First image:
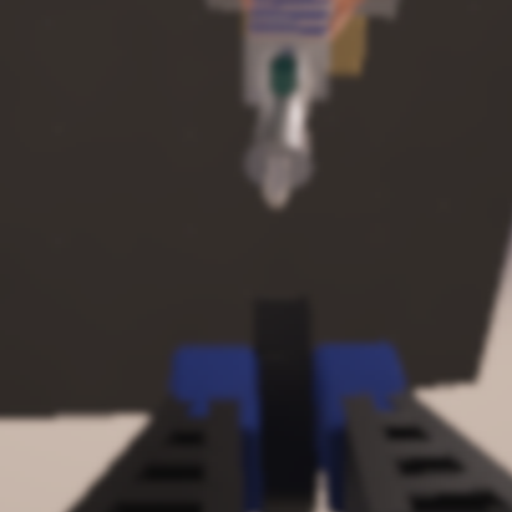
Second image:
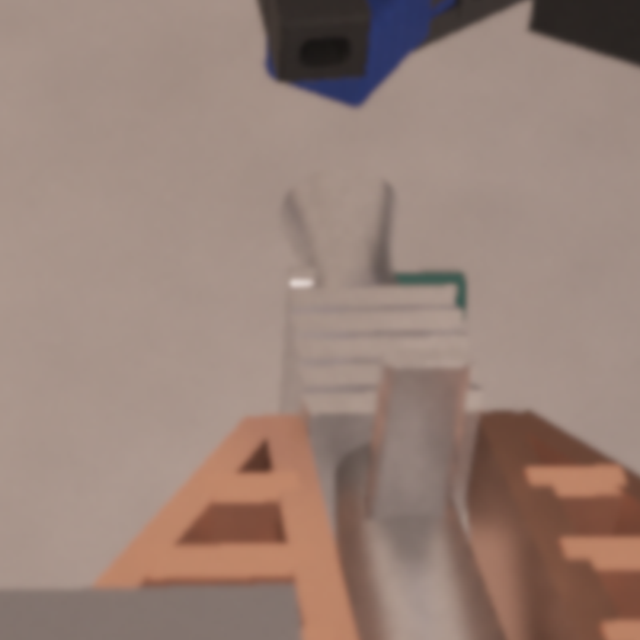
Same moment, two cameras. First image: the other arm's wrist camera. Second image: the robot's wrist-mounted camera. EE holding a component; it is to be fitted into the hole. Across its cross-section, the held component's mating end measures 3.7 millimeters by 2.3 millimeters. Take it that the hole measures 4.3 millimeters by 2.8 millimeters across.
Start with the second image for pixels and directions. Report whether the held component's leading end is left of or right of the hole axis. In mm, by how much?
2.0 mm left
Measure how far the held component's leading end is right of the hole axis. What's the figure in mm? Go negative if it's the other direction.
-2.0
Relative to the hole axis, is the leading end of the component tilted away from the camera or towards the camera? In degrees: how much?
7° away
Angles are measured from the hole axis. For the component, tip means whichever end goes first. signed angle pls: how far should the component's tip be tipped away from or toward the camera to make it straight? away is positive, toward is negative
-7°
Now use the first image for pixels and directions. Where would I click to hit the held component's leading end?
(274, 202)
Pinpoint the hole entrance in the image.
(280, 311)
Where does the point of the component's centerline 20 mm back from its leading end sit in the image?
(285, 81)
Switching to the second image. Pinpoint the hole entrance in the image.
(324, 52)
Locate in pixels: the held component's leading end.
(331, 175)
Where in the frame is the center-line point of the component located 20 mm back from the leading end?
(360, 332)
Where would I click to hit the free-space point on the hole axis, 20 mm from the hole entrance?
(368, 205)
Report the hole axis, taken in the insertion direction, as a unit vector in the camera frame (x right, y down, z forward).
[-0.08, -0.76, 0.65]
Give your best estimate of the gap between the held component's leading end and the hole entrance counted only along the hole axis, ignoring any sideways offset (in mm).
16.0
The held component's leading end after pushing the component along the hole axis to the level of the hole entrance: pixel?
(299, 54)
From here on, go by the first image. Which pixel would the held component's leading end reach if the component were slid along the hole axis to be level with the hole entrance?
(279, 320)
